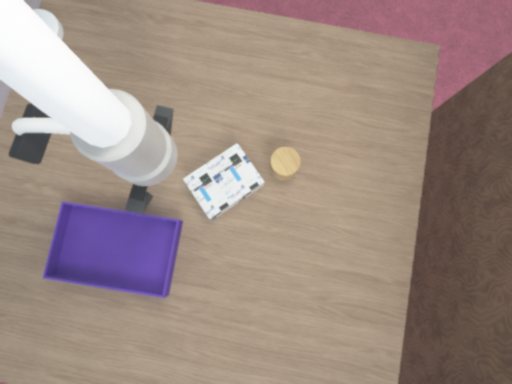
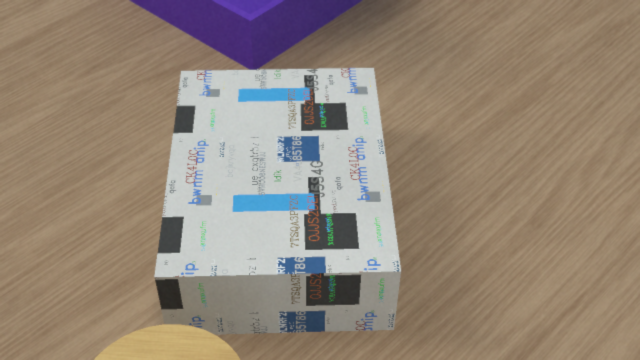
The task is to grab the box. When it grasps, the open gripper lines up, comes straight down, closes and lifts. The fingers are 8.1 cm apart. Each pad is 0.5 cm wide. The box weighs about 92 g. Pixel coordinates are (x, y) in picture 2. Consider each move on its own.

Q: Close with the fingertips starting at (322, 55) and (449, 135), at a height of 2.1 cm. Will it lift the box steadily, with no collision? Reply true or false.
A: false

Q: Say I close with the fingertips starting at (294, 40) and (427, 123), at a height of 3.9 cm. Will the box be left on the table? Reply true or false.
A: true
